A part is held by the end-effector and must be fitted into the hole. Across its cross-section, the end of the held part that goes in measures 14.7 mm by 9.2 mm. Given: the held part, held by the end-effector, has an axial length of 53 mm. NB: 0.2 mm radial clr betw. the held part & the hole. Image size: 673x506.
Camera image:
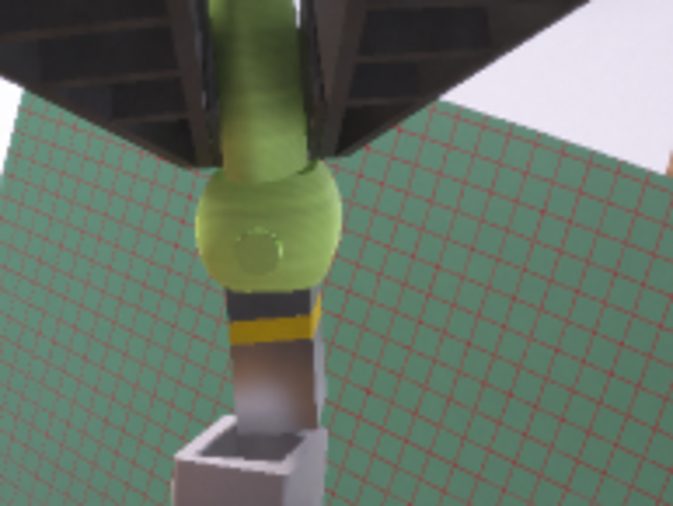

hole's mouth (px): (254, 442)
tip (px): (284, 415)
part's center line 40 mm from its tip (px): (259, 82)
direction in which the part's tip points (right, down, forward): [0.10, 0.94, 0.34]
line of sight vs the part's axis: 69 deg
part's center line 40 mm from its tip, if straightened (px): (301, 81)
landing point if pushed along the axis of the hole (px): (283, 434)
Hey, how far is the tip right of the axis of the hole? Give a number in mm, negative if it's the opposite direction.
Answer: 3
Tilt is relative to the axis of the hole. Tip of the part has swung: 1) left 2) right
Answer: 2
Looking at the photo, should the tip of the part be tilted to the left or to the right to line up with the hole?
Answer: To the left.
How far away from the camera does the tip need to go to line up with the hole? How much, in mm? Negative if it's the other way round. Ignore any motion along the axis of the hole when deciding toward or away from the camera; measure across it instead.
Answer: -4
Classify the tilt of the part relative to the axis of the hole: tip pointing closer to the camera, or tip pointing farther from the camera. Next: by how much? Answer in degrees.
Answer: farther, 5 deg
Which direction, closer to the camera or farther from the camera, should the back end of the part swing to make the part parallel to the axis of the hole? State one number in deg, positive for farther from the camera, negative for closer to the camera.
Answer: 5
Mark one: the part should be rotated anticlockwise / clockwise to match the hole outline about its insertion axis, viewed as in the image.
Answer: clockwise
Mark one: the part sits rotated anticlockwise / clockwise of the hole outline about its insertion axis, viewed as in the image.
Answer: anticlockwise
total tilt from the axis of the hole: 8 deg
